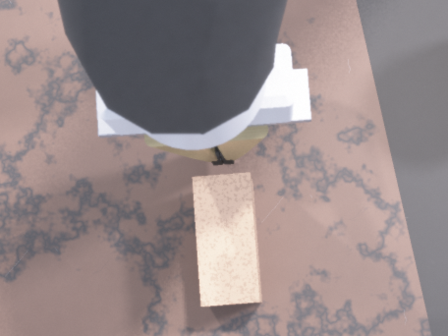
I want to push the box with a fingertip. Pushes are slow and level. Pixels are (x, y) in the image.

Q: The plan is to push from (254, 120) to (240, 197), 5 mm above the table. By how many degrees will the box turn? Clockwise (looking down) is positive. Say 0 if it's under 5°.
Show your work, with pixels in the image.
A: In the image, it goes mostly down.
The center of mass is at (228, 242).
The push's line passes through the center of mass.
Pushing down, through the center of mass, slides it with almost no turn.
Answer: 0
